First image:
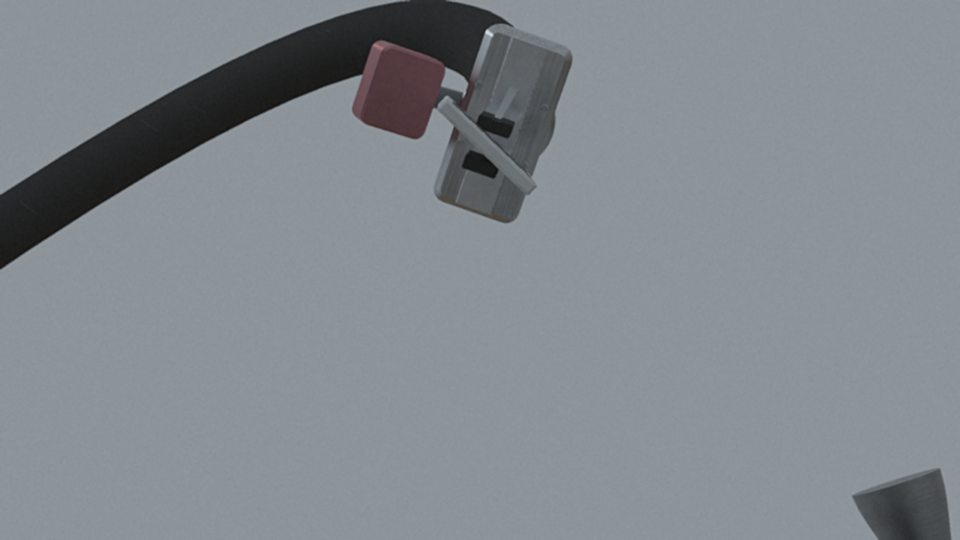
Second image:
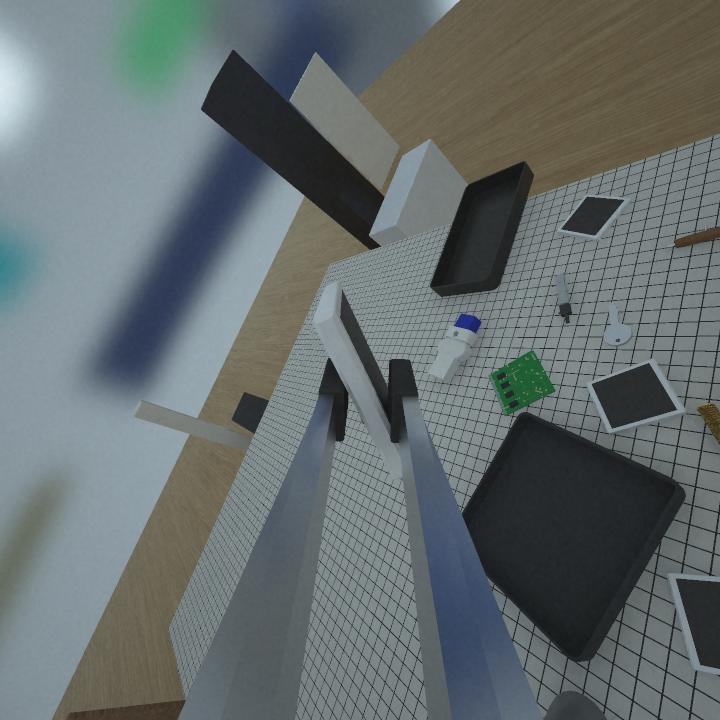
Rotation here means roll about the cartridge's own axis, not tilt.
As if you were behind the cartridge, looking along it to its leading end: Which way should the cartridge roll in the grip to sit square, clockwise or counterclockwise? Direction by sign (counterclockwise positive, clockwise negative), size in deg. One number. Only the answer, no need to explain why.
-25

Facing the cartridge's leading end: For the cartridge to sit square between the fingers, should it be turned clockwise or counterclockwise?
counterclockwise

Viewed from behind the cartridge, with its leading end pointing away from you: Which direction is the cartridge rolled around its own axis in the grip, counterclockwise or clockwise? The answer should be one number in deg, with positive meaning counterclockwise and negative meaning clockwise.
25
